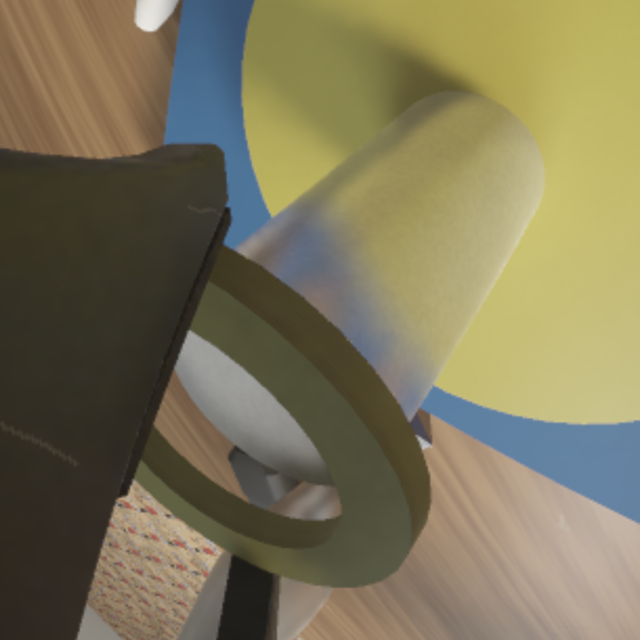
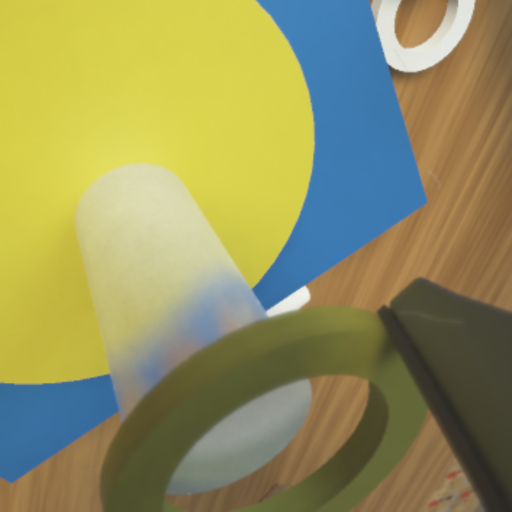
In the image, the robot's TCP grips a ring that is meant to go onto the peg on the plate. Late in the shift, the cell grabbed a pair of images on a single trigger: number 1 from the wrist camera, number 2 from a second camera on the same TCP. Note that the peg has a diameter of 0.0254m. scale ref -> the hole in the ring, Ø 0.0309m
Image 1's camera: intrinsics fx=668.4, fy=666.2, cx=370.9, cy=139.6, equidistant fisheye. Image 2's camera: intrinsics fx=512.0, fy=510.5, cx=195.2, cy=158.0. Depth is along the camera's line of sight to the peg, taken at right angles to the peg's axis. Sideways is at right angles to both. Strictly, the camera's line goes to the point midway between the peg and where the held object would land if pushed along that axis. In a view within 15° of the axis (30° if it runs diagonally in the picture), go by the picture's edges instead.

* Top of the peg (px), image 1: [266, 394]
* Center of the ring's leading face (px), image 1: [225, 413]
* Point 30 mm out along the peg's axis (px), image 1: [44, 625]
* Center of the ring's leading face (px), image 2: [267, 435]
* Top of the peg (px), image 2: [226, 430]
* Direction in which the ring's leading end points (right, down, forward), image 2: [-0.33, -0.44, 0.83]
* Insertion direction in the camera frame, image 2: [-0.33, -0.44, 0.83]
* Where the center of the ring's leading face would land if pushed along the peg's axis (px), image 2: [260, 421]
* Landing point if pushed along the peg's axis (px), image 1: [237, 400]

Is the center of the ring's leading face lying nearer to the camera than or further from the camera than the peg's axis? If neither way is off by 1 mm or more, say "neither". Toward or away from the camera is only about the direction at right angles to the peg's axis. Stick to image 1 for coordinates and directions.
Further

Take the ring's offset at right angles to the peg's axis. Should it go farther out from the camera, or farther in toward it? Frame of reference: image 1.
Farther in toward the camera, 4.7 mm.

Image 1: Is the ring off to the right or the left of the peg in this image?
The left

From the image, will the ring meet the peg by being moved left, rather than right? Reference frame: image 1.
No

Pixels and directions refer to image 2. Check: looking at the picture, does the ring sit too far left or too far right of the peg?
Too far right

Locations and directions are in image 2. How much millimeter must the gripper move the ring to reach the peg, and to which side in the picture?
4.5 mm to the left

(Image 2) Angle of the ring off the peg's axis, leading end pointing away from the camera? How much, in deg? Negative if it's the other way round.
0
